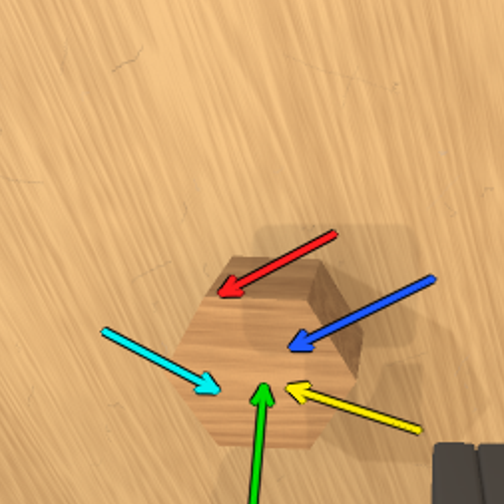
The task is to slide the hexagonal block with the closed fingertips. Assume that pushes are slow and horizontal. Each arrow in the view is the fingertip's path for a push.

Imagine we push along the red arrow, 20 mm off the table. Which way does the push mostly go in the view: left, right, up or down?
left

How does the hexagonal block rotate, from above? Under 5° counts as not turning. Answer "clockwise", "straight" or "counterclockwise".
counterclockwise
